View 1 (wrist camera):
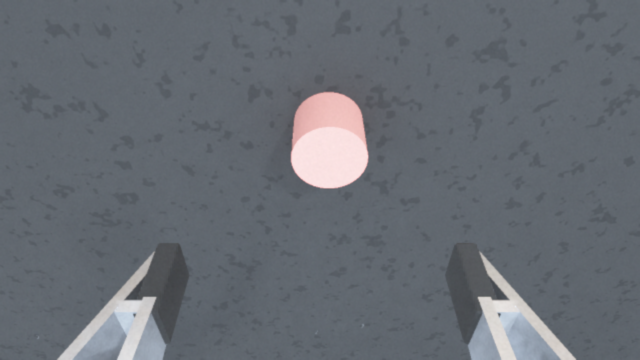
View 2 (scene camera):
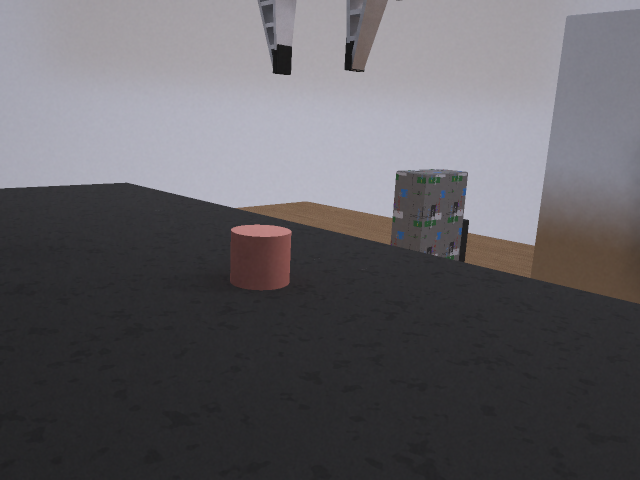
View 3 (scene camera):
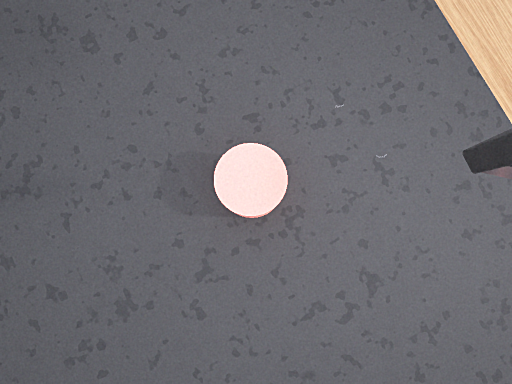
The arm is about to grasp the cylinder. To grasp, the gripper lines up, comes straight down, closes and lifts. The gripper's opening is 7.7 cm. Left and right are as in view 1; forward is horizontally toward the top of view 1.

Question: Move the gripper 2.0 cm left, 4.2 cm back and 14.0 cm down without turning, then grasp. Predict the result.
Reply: A finger hits the cylinder on the way in.

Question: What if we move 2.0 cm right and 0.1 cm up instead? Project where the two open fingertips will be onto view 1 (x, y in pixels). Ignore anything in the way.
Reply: (253, 263) and (519, 263)

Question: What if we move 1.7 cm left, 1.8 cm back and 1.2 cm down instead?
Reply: (155, 266) and (381, 266)

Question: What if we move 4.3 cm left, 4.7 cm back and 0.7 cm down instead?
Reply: (100, 325) and (304, 325)
